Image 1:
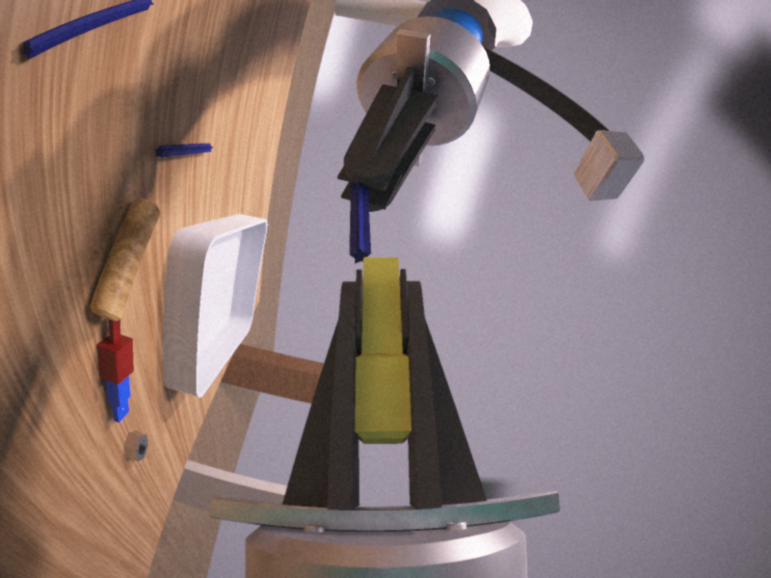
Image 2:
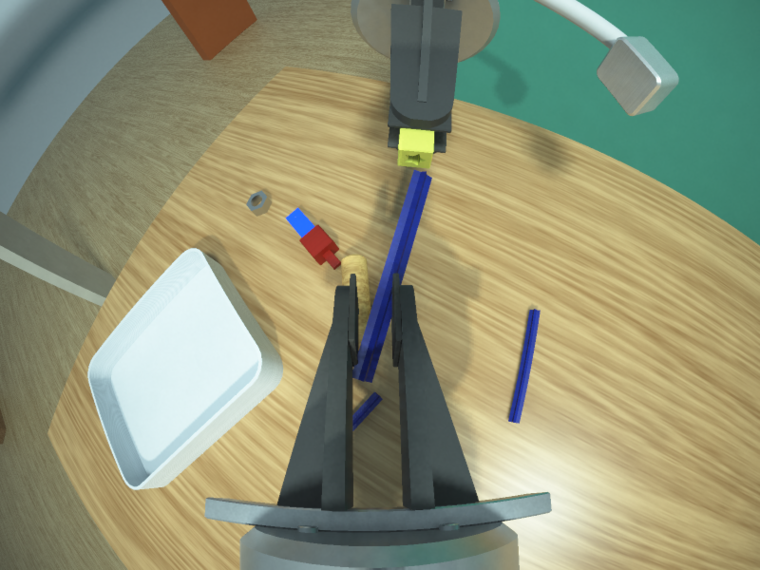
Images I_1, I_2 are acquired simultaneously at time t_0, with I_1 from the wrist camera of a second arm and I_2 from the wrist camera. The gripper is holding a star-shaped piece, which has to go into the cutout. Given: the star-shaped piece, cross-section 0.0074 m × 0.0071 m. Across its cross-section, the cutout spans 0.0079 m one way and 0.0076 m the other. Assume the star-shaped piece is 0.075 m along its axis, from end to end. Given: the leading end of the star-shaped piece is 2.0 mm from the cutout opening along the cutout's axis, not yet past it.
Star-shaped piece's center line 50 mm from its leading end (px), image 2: (382, 307)
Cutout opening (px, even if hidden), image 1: (381, 266)
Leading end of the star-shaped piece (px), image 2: (421, 174)
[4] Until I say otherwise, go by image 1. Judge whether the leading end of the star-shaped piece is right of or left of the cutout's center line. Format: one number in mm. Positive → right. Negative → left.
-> -7.0
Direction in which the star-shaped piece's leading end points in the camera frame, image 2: [0.29, -0.95, 0.13]
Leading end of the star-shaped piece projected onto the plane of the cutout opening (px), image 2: (422, 170)
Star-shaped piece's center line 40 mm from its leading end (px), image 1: (359, 193)
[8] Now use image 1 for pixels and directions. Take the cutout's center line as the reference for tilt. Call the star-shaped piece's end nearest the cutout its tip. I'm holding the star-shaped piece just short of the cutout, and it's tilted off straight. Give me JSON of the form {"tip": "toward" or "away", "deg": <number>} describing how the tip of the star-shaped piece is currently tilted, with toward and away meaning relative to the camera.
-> {"tip": "toward", "deg": 11}
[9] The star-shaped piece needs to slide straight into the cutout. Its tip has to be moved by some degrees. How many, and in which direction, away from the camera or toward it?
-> 11 degrees, away from the camera.
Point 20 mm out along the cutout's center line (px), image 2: (410, 211)
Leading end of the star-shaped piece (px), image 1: (360, 256)
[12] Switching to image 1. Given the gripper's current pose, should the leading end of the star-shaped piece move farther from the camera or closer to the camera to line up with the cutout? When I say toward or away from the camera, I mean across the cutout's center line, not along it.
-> Farther
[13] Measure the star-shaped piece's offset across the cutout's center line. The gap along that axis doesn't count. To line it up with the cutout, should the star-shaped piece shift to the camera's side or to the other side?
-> the other side
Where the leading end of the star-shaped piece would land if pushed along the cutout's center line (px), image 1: (360, 261)
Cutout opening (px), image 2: (414, 159)
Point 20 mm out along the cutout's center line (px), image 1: (380, 223)
